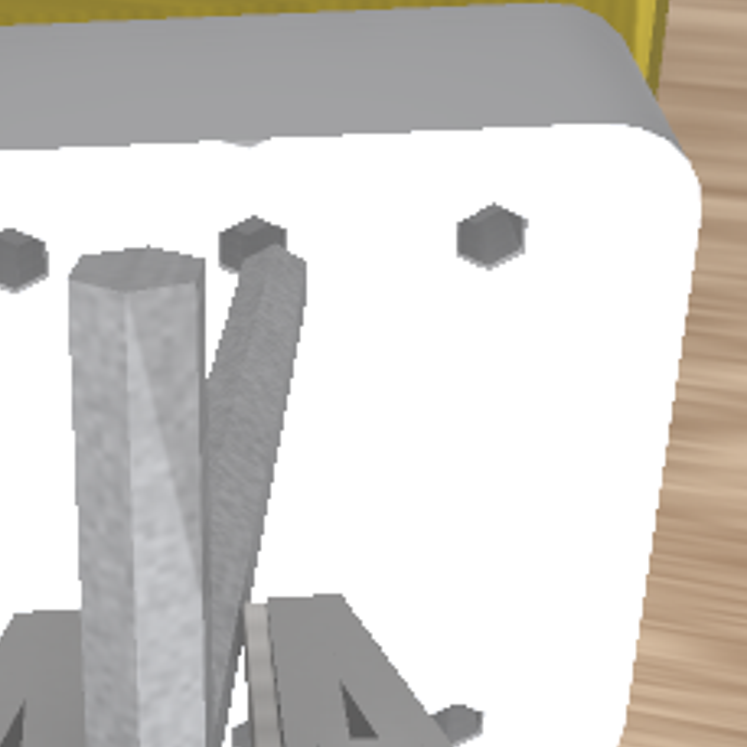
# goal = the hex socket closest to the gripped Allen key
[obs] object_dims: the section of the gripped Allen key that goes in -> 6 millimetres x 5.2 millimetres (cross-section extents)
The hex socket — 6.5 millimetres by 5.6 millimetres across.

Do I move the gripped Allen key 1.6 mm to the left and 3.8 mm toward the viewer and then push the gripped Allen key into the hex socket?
No. That move goes the wrong way. Swing the gripped Allen key's tail end 7° to the right and 17° away from the viewer, pivoting on its tip. Move the gripped Allen key 1.6 mm to the left and 3.8 mm away from the viewer. Then push it straight in.
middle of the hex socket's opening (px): [253, 249]
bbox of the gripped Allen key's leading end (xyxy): [244, 243, 308, 309]
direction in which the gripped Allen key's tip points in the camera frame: [0.10, -0.30, 0.95]
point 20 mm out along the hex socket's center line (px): [271, 392]
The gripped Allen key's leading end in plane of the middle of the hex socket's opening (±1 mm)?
no
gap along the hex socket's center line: 10.0 mm
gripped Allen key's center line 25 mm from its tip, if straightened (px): [305, 482]
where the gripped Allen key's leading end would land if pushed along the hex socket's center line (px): [266, 210]
